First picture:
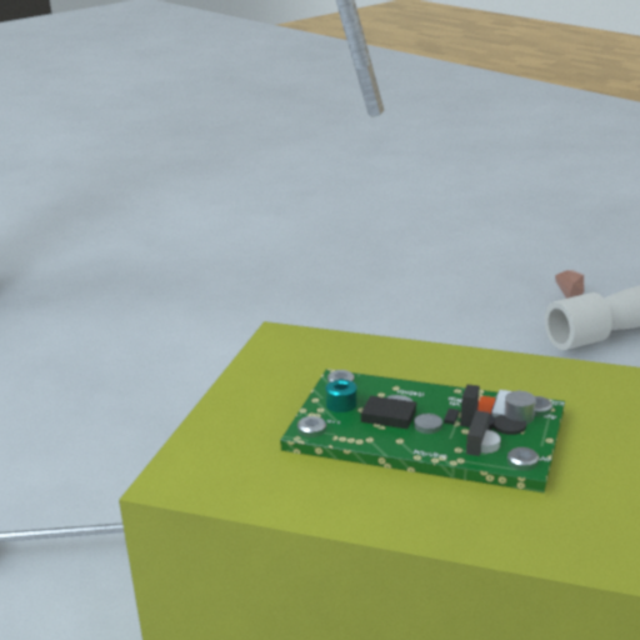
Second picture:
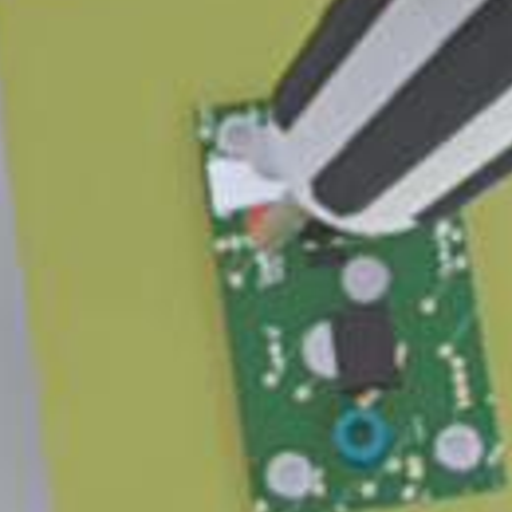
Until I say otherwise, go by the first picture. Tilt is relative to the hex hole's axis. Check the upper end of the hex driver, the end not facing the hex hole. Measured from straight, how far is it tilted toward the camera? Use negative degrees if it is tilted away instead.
10°
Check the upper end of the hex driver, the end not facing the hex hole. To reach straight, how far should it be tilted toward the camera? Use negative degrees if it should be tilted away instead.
-10°
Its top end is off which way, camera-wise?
Toward the camera.
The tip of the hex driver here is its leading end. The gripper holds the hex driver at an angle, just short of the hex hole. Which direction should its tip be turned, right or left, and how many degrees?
Left, 15 degrees
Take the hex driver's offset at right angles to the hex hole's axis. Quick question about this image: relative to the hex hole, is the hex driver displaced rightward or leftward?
It's displaced rightward.
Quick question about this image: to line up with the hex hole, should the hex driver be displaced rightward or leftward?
It should be displaced leftward.
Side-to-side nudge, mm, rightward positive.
-7.7 mm
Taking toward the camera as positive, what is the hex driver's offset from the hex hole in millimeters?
-1.4 mm
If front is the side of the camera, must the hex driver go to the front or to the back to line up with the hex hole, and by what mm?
To the front, 1.4 mm.
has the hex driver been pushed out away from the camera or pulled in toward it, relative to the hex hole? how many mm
pushed out away from the camera, 1.4 mm
